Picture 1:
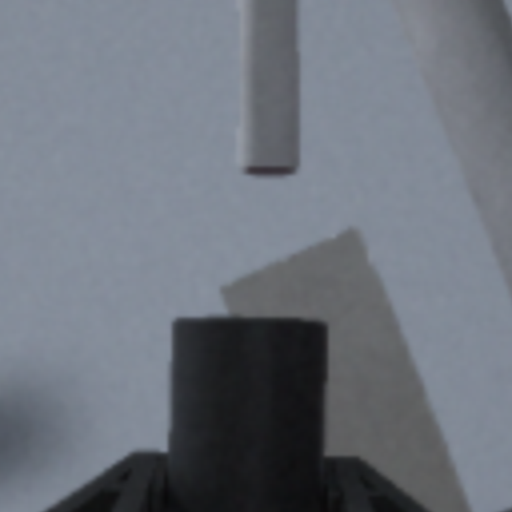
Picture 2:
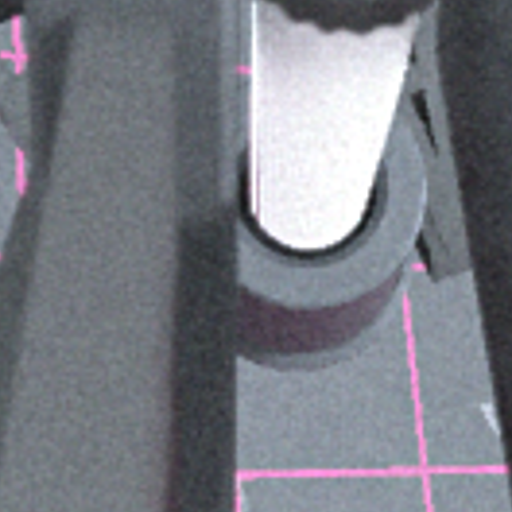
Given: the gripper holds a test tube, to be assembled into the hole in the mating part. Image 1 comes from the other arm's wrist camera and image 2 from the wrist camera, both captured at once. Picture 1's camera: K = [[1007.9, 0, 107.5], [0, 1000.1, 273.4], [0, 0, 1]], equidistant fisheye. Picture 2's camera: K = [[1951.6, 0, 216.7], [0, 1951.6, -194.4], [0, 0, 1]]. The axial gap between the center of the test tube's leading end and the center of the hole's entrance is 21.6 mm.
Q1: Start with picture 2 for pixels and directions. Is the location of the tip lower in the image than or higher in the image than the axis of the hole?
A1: lower
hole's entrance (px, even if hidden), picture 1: (250,320)
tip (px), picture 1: (269,171)
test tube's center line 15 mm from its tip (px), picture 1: (269,71)
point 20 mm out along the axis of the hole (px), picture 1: (252,176)
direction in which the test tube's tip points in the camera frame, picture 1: [-0.03, 1.00, -0.09]
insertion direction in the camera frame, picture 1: [-0.03, 1.00, -0.09]
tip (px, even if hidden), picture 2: (306,192)
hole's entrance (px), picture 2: (305,183)
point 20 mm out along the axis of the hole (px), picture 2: (313,131)
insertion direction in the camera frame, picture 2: [0.01, 0.38, 0.92]
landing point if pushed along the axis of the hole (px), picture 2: (298,242)
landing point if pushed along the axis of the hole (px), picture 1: (267,322)
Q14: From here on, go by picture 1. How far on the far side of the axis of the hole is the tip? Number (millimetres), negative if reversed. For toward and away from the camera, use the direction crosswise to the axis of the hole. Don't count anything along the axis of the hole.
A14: 4.5
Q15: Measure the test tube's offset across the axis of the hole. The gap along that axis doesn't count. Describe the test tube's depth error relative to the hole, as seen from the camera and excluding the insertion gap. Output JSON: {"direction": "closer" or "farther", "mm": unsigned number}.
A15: {"direction": "farther", "mm": 4.5}
